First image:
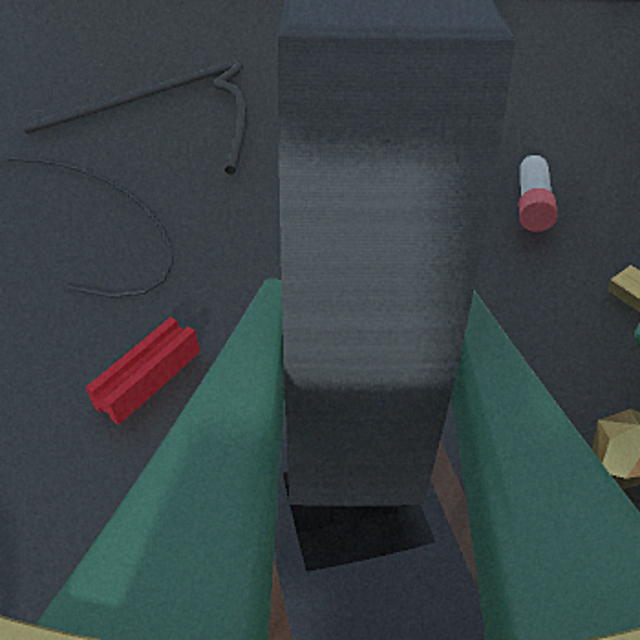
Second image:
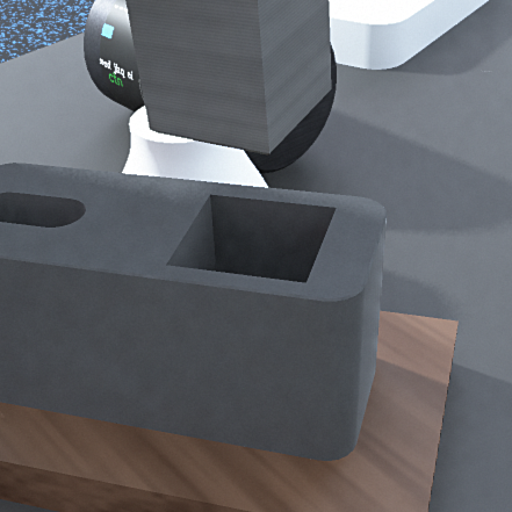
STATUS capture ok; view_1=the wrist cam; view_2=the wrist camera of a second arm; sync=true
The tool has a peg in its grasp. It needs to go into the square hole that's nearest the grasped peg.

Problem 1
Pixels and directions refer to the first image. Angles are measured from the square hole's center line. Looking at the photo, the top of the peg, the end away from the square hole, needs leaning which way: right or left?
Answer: left
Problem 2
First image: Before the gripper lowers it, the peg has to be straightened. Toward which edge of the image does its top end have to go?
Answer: Left
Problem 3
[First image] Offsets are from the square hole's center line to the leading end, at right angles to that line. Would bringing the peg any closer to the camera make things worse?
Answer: Yes
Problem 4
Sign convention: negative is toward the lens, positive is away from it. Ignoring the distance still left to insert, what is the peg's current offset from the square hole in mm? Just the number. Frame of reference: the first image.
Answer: -1.4
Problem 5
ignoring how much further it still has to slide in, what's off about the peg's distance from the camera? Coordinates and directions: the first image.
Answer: it's too close
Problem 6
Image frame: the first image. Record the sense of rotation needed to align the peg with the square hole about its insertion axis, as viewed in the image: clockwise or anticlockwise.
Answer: anticlockwise
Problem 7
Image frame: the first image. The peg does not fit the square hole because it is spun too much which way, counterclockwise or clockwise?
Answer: clockwise
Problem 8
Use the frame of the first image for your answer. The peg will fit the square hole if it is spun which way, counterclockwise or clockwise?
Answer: counterclockwise
